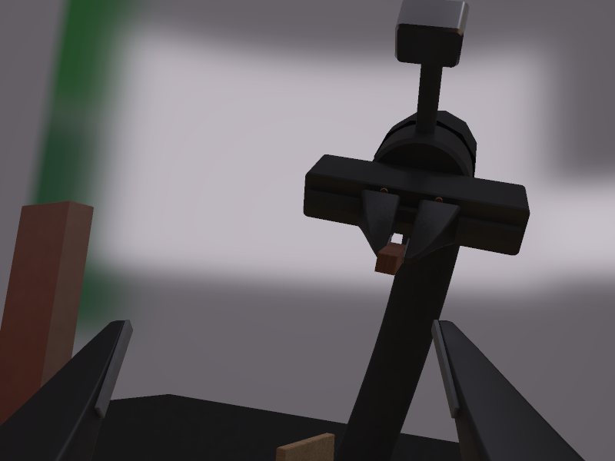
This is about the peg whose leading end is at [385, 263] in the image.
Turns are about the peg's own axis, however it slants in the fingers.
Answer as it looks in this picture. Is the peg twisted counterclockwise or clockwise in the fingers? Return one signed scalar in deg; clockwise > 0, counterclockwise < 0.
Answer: 0
